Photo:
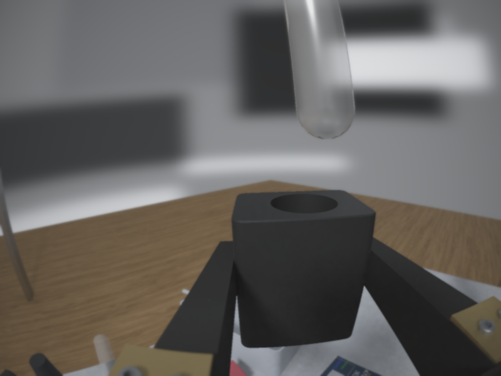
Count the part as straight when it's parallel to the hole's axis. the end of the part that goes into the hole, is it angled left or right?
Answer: right
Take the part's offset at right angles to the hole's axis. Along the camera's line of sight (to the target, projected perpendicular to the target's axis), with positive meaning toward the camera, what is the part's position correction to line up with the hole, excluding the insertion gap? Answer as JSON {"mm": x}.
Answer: {"mm": 16}
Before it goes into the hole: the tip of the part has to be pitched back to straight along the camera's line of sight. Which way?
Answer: Away from the lens
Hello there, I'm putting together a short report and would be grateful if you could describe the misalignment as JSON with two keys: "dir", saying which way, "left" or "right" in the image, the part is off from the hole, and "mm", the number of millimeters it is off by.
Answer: {"dir": "right", "mm": 9}
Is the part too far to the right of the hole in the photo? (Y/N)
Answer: Y
